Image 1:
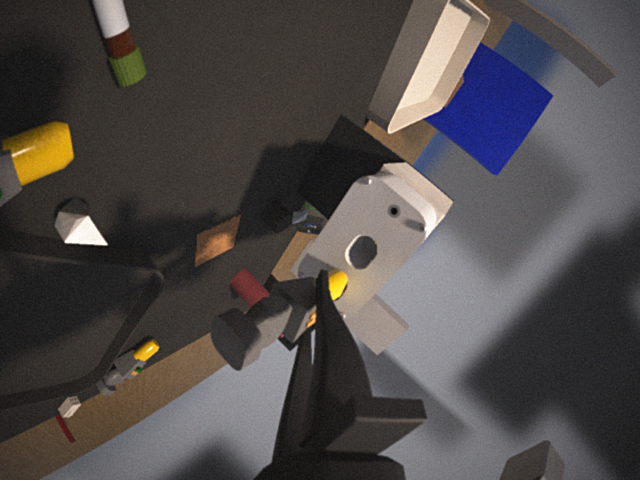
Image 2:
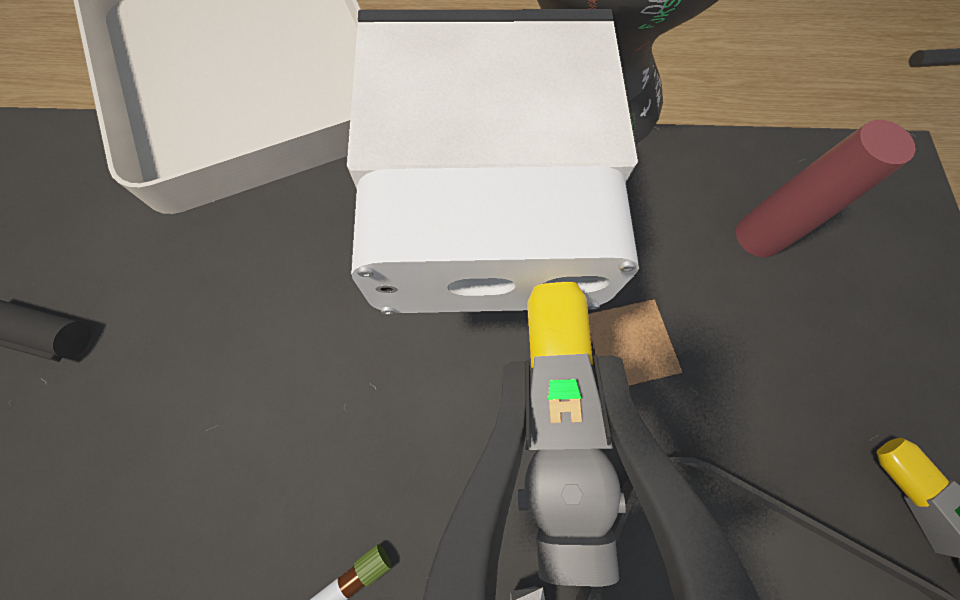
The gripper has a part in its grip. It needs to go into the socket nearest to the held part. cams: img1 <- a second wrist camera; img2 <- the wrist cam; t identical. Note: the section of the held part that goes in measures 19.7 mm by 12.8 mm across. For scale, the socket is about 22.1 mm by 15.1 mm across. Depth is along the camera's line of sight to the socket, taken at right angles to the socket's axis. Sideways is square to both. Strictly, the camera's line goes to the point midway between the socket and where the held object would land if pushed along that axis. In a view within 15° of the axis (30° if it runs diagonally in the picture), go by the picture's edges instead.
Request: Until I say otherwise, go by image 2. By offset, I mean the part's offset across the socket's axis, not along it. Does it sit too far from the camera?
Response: No.

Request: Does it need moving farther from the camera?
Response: Yes.

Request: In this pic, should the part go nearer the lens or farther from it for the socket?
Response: Farther

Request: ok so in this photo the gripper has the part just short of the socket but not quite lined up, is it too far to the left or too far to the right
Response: too far to the left

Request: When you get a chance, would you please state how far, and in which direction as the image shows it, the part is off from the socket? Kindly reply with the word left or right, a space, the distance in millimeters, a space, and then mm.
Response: left 6.6 mm

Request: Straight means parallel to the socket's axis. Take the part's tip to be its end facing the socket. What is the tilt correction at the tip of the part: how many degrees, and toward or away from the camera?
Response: 5° away from the camera
